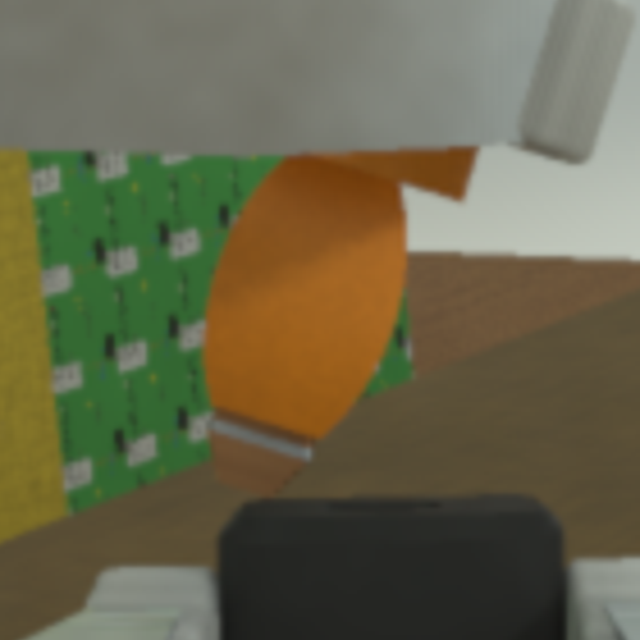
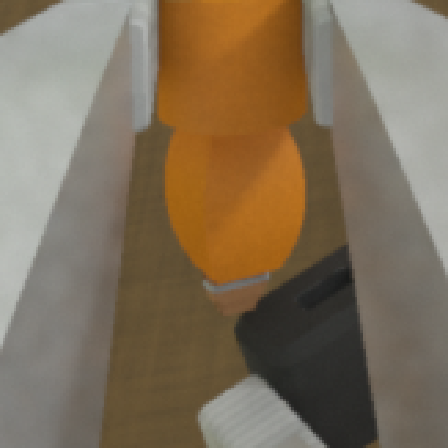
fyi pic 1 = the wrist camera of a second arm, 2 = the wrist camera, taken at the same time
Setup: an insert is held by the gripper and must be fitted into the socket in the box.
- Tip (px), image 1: (244, 488)
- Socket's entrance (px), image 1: (382, 505)
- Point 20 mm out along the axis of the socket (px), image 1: (377, 218)
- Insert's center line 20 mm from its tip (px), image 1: (329, 222)
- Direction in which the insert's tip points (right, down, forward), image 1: [-0.30, 0.95, 0.04]
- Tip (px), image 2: (236, 309)
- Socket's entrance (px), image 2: (327, 287)
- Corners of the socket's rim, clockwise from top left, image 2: (292, 298), (346, 264), (361, 275), (306, 310)
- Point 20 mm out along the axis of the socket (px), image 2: (275, 140)
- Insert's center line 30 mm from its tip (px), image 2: (231, 60)
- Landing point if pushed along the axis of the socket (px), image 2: (238, 315)
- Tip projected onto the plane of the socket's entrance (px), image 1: (244, 500)
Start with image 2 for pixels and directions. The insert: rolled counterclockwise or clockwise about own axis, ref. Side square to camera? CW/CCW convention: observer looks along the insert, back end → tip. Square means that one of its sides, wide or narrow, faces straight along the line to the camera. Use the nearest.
Counterclockwise
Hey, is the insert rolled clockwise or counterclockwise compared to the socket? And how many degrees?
Counterclockwise, 1°
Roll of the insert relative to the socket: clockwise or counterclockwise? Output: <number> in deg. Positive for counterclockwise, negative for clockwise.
1
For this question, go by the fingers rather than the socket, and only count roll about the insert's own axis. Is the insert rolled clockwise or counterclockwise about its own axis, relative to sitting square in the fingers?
Counterclockwise
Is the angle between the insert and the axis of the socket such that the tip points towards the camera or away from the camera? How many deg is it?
Towards, 6°
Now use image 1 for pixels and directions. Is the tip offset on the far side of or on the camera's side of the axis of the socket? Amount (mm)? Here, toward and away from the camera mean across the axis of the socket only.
Far side, 4.9 mm
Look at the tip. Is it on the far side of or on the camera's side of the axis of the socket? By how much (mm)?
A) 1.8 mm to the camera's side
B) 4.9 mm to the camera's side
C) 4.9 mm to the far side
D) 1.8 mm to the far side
C
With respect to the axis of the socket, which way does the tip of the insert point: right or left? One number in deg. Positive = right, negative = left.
-19
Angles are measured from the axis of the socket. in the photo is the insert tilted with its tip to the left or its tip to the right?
left
